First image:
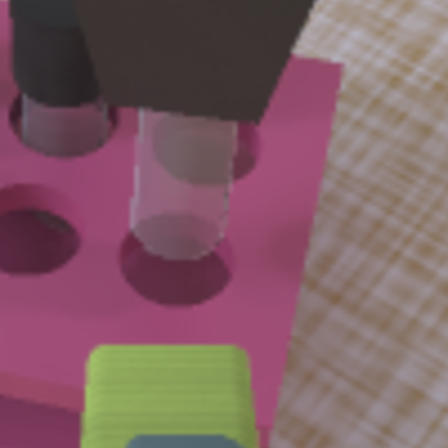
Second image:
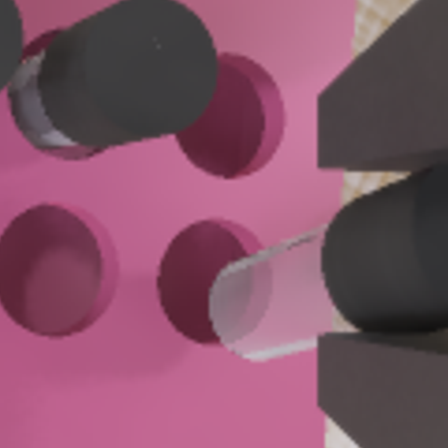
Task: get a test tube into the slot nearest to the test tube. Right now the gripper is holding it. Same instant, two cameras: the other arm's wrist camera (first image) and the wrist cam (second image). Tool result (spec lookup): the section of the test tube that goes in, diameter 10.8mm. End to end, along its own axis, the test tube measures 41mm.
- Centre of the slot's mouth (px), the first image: [177, 258]
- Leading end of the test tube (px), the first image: [177, 231]
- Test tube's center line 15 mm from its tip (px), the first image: [187, 130]
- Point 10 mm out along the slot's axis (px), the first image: [181, 208]
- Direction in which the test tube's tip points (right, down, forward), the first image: [-0.07, 0.73, 0.68]
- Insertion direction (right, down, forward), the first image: [-0.05, 0.60, 0.80]
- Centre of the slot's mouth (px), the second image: [216, 282]
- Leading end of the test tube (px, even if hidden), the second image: [252, 309]
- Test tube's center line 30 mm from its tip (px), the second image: [406, 259]
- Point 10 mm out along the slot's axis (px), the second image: [256, 284]
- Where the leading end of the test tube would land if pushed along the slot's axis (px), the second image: [215, 306]
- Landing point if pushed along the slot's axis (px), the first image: [173, 276]
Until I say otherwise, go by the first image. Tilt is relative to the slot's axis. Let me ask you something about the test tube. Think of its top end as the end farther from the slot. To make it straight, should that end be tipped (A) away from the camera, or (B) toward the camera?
B
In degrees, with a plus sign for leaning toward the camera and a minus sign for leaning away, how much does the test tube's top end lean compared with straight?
-10°
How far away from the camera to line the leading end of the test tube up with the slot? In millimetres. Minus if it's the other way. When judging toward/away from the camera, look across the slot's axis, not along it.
3
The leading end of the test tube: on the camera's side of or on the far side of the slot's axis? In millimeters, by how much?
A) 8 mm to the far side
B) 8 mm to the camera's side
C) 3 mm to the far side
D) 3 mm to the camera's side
D
